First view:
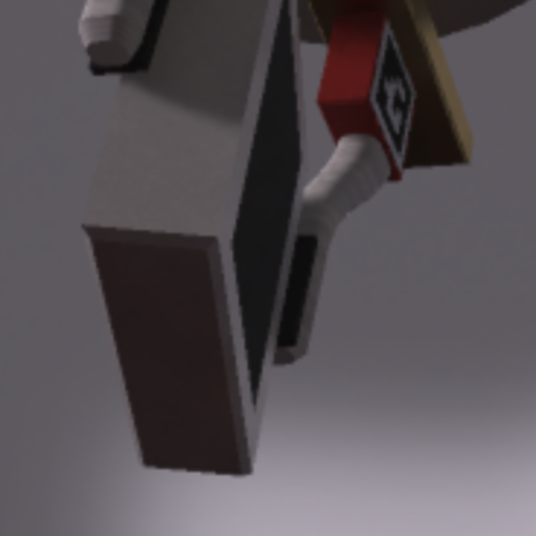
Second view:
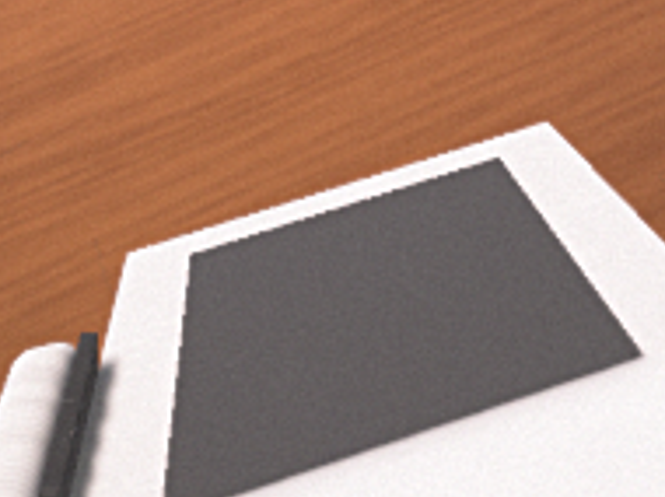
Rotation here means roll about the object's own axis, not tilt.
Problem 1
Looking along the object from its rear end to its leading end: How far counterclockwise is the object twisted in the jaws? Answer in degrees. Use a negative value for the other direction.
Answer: 15

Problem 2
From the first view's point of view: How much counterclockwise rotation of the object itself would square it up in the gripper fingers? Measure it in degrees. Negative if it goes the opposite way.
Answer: 15

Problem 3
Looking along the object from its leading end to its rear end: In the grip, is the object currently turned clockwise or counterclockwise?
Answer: Clockwise

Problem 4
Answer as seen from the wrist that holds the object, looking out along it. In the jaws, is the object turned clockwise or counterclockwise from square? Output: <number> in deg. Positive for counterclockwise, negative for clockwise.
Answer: 15
